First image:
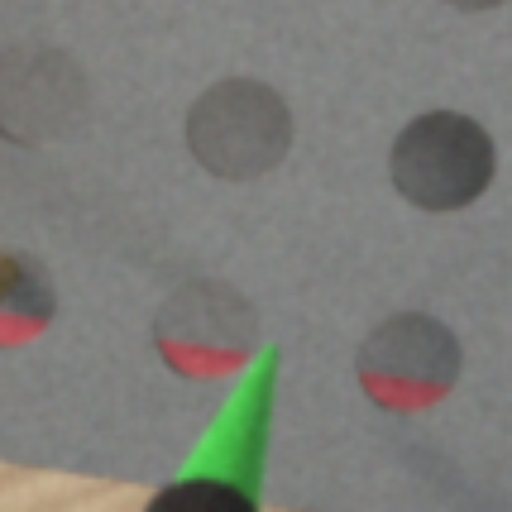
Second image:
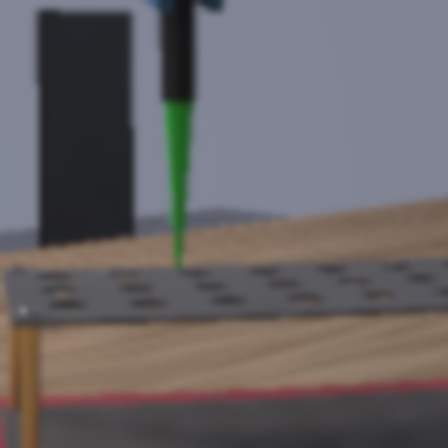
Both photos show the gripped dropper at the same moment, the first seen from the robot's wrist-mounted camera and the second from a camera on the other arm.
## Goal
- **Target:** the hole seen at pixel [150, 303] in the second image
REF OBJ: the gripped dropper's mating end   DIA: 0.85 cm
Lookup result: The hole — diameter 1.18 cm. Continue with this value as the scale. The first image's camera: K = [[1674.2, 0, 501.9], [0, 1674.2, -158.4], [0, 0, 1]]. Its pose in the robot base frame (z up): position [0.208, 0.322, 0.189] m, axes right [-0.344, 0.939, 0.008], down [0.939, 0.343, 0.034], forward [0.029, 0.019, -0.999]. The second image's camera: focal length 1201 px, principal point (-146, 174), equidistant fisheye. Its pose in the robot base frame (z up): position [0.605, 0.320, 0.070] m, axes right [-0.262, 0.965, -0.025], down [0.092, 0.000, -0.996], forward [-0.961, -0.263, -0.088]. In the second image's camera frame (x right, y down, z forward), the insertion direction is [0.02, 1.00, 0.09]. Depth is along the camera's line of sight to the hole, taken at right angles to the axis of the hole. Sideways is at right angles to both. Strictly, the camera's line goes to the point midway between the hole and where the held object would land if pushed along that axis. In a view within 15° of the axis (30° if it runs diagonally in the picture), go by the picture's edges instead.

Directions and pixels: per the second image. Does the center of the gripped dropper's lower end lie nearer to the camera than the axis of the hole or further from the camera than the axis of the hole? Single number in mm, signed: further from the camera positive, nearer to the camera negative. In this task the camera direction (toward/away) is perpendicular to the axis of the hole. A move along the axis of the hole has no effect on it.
3

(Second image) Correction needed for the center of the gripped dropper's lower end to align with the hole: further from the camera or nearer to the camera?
nearer

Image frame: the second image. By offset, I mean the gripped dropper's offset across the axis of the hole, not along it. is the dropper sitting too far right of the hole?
yes

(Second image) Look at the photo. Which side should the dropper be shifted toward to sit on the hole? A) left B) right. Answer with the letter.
A

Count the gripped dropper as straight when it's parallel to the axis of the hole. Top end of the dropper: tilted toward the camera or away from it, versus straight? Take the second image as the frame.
Away

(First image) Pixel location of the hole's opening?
(207, 330)

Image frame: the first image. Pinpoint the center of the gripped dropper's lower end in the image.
(272, 351)

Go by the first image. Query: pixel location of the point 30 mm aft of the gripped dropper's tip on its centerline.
(231, 458)

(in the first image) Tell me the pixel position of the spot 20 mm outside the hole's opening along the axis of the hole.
(173, 396)

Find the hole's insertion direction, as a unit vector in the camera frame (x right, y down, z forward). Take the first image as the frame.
[-0.01, -0.03, 1.00]

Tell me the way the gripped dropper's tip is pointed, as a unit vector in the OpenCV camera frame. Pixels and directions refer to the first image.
[-0.02, -0.01, 1.00]

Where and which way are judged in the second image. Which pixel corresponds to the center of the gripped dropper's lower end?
(178, 270)

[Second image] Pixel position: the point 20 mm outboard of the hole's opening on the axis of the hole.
(151, 231)

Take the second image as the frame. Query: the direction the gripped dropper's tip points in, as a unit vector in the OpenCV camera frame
[0.02, 1.00, 0.06]

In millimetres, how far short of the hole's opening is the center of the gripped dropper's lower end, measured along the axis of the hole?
9 mm

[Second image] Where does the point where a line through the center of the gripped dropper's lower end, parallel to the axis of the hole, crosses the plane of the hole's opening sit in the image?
(177, 300)

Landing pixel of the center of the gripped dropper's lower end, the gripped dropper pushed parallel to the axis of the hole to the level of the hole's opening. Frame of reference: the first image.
(282, 325)

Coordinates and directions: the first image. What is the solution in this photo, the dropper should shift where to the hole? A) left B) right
A

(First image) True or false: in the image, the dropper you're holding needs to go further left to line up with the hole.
True
